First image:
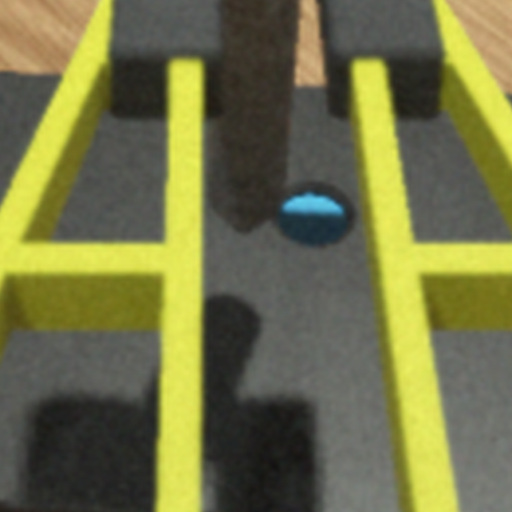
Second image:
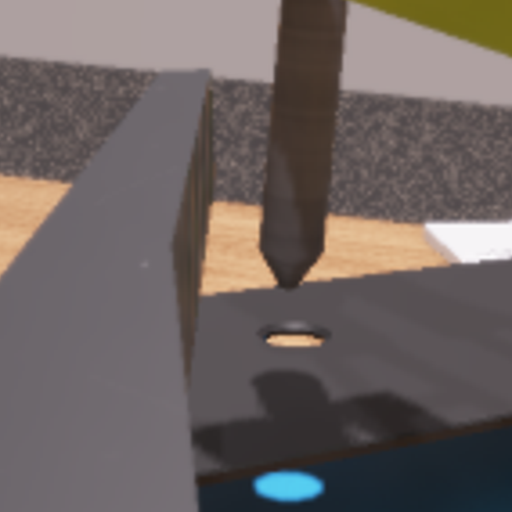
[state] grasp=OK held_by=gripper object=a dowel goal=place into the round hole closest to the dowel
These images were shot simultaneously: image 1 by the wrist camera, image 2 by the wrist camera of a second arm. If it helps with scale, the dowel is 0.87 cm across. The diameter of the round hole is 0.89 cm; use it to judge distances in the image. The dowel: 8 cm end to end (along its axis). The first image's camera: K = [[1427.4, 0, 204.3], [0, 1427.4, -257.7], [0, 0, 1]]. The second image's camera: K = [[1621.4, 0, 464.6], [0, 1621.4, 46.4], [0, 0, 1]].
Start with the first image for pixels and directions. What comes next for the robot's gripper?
Tilt the dowel's tail end 2.9° further from the camera, pivoting on its tip. Shift the dowel 8.1 mm to the right and 12.8 mm further from the camera. Then guide it straight in.
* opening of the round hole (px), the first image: (312, 213)
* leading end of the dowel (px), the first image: (243, 224)
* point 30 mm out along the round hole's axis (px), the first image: (323, 25)
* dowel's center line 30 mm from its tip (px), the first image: (256, 27)
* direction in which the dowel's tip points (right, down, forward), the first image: [-0.03, 0.85, 0.53]
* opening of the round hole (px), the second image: (294, 334)
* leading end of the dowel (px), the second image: (287, 286)
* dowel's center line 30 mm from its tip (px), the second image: (308, 65)
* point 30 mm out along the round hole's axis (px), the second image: (303, 127)
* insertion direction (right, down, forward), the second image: [-0.06, 0.99, 0.13]
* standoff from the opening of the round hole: 11.3 mm
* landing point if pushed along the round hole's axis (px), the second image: (283, 368)
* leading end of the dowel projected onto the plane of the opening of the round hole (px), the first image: (241, 293)

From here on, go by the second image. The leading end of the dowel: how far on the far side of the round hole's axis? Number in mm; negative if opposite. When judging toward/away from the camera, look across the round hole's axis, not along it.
-15.1
